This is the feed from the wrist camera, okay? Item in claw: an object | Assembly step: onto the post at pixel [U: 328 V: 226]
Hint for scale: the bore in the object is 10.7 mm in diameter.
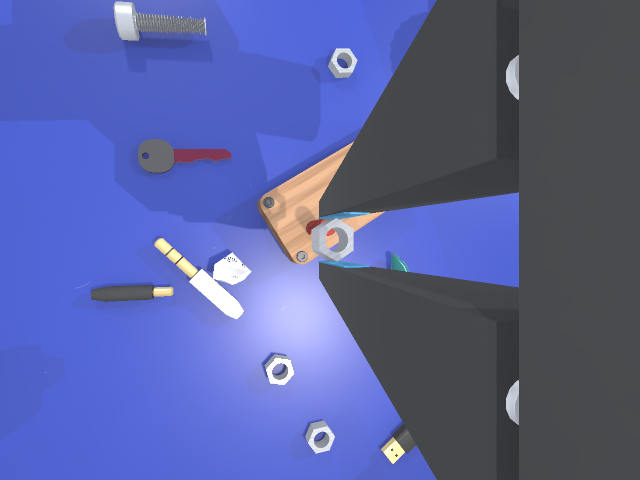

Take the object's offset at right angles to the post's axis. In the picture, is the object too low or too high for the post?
It's too low in the picture.
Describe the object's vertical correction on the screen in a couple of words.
Move it up
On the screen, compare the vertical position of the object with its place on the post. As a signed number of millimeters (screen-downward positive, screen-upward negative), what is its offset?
+6.5 mm
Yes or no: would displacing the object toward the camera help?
No
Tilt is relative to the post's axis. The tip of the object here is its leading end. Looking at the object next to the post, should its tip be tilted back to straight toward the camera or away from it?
Its tip should be tilted back away from the camera.
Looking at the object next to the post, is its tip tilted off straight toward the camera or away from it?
Its tip is tilted off toward the camera.
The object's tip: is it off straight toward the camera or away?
Toward, by 8.9°.
